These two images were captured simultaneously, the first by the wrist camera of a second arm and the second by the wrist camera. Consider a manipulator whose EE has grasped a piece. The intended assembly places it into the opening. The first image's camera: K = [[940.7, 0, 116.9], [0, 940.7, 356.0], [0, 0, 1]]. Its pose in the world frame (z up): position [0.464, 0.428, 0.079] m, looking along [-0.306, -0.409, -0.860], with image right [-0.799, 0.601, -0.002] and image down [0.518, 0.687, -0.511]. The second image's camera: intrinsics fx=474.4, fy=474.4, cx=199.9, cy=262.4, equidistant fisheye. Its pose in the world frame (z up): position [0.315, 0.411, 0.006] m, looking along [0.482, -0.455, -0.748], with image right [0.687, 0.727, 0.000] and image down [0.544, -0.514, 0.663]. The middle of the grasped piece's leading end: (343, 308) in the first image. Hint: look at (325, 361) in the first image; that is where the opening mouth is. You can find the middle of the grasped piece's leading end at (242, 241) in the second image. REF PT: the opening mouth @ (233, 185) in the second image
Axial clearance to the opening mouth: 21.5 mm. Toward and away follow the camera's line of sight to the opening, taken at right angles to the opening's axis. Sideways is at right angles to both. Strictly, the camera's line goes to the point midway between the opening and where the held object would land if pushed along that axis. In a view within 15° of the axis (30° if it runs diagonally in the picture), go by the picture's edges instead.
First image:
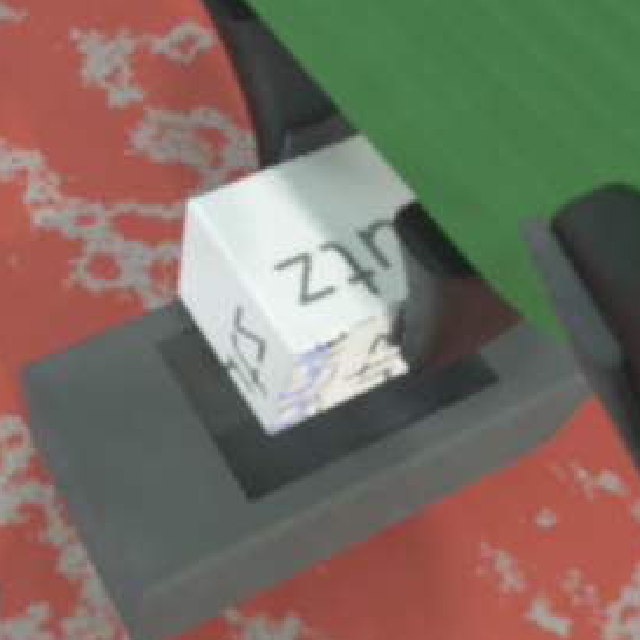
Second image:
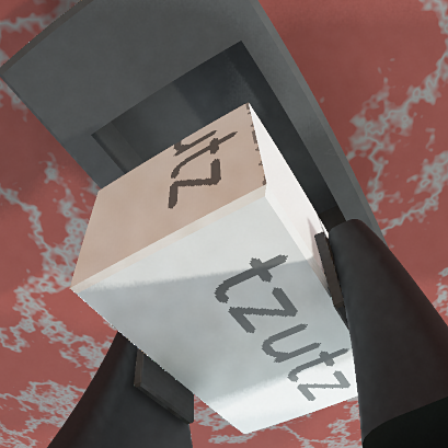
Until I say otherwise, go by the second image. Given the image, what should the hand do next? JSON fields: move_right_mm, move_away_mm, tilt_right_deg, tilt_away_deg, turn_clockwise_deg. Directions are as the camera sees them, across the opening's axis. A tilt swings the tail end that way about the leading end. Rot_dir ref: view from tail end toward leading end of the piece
{"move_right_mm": -0.7, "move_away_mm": -0.6, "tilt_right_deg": 0, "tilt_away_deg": 0, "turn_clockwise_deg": 0}
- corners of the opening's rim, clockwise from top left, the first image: (153, 343), (389, 241), (501, 380), (250, 503)
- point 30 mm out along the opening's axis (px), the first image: (355, 280)
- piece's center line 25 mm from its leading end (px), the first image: (373, 228)
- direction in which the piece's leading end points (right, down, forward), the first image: [0.00, 0.51, 0.86]
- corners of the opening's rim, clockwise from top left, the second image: (90, 134), (241, 40), (352, 232), (225, 291)
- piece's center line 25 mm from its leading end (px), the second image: (251, 330)
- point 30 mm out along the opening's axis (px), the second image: (241, 265)
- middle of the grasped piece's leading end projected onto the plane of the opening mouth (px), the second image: (236, 187)
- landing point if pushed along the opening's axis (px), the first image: (323, 364)
